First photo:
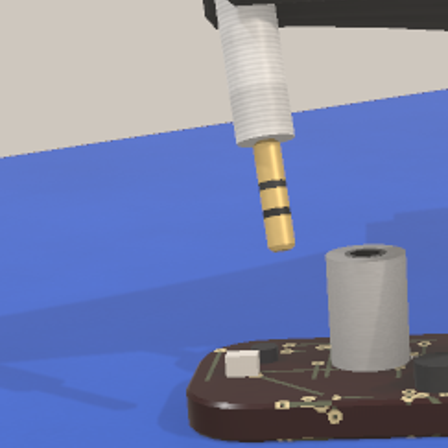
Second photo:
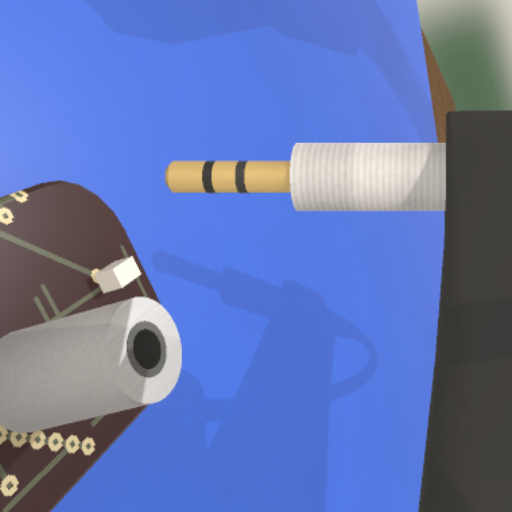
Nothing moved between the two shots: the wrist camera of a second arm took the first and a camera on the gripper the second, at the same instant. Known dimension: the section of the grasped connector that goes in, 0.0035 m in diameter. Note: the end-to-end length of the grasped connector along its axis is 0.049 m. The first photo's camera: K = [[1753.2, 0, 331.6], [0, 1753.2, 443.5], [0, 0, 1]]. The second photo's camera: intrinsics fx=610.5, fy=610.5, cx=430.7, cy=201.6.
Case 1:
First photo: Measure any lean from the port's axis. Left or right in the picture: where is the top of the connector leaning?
Left
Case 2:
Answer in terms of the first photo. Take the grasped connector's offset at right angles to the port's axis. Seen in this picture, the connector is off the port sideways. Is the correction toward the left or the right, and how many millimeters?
Toward the right, 11 mm
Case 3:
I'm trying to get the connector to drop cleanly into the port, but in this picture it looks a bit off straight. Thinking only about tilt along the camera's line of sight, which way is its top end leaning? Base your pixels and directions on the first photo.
Away from the camera
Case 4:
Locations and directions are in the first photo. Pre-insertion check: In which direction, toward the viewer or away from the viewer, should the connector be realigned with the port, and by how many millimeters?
Away from the viewer, 14 mm
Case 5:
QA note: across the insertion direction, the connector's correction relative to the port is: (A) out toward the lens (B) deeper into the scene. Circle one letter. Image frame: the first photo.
B
